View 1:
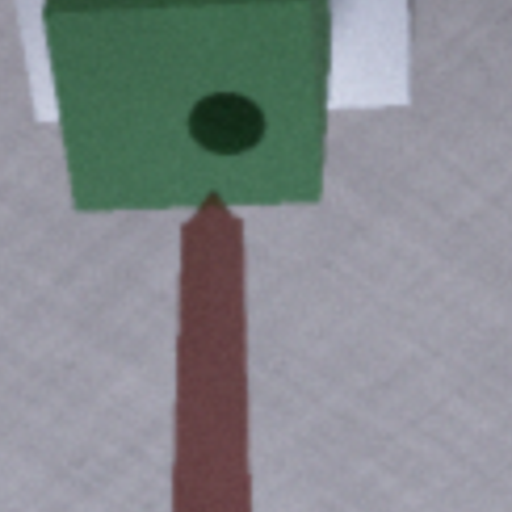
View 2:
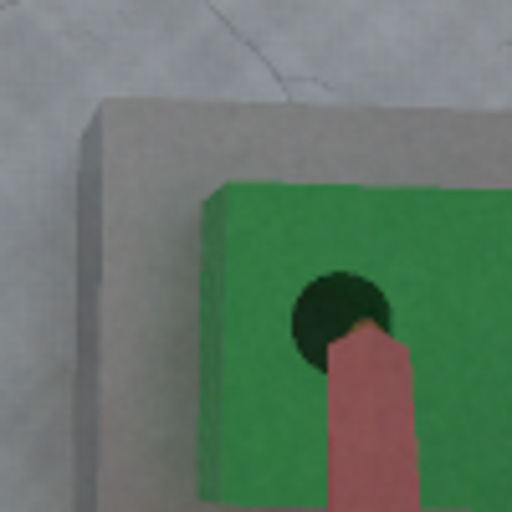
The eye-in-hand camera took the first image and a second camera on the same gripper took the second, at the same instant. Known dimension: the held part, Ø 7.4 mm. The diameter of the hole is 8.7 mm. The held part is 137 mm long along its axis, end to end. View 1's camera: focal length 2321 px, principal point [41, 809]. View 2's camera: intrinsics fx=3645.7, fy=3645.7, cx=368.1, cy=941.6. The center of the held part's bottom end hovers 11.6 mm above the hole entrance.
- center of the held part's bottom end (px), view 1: [213, 193]
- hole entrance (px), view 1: [226, 124]
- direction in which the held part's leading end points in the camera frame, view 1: [0.06, -0.58, 0.81]
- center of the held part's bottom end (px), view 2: [366, 320]
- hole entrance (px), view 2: [342, 324]
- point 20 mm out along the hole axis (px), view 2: [370, 317]
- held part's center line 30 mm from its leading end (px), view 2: [370, 442]
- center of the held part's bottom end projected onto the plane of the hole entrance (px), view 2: [349, 324]
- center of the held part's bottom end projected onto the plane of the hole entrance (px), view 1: [220, 124]

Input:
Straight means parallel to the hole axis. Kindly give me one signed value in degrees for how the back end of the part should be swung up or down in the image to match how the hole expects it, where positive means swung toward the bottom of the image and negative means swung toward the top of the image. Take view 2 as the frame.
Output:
-19°

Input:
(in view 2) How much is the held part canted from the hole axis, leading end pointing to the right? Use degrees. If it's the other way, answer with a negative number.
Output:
+6

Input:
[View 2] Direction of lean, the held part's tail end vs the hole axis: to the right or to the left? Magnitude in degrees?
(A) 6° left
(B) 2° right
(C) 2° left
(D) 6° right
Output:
A

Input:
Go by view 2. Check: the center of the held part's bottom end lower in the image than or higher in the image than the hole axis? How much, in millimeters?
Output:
0 mm
